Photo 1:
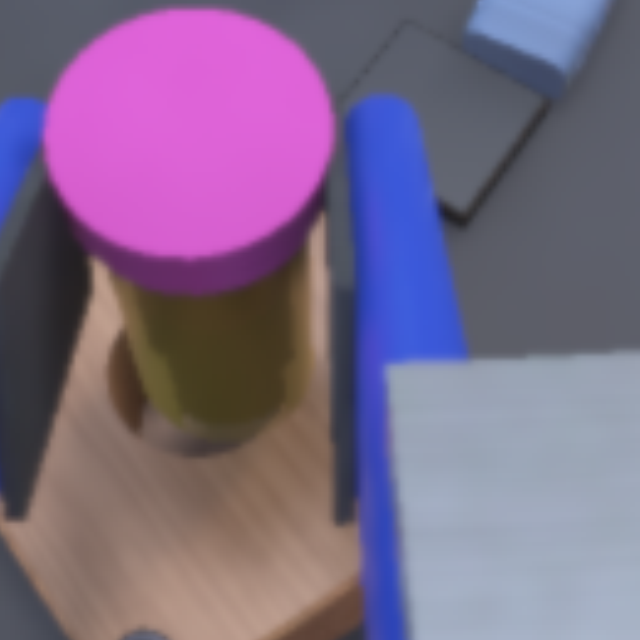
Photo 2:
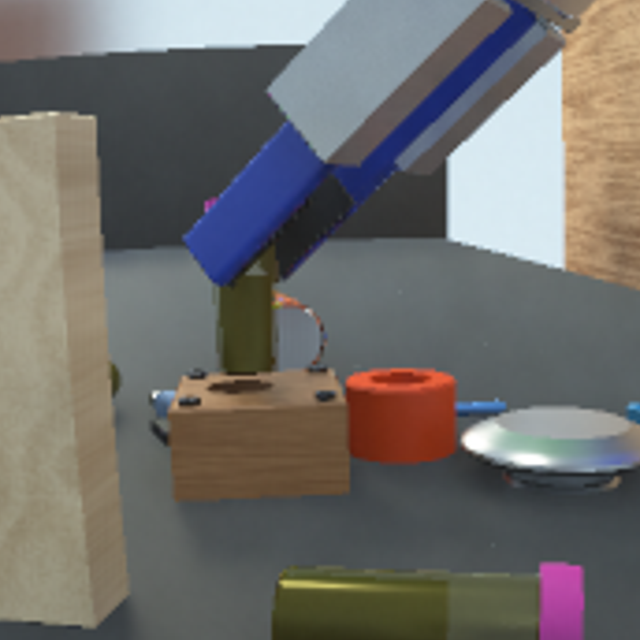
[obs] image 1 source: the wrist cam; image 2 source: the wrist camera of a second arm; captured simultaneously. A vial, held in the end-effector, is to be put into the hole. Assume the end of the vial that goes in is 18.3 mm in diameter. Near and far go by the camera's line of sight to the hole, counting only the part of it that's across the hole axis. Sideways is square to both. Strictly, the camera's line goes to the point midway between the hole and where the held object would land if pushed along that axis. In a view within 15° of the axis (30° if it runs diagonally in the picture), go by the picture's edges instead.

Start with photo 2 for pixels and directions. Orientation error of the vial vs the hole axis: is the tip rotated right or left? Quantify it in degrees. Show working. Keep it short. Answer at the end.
Tip at [248, 372]
20 mm back along its center line: [246, 304]
If it were straight, that would be at [245, 304]
The difference has a component of 0.6 px right
At about 3.43 px/mm, that's 0.6 / 3.43 = 0.2 mm
Its upper end leans asin(0.2 / 20) = 1° that way, so its tip points left
=> left, 1°
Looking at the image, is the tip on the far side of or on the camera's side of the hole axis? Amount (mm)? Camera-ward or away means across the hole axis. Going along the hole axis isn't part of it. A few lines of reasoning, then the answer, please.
Photo 2: tip at [248, 372], hole at [240, 386]
Photo 1: tip at [227, 363], hole at [198, 369]
Let g be the gap along the axis, d the offset away from photo 2's camera, and s the offset to the right in photo 2
s ≈ 2.6 mm
In photo 2 it looks 4.2 mm out along the axis: 0.98 g + 0.19 d = 4.2
In photo 1 it looks 3.1 mm across the axis (right is positive): 0.97 d + 0.23 s = 3.1
Solving: g = 3.8 mm, d = 2.6 mm
=> far side, 2.6 mm
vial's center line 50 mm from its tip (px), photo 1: [188, 131]
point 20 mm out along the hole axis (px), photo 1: [169, 303]
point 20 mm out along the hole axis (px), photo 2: [237, 318]
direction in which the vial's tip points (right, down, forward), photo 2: [0.02, 0.98, 0.22]
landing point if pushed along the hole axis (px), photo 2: [249, 384]
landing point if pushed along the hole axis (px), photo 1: [231, 374]
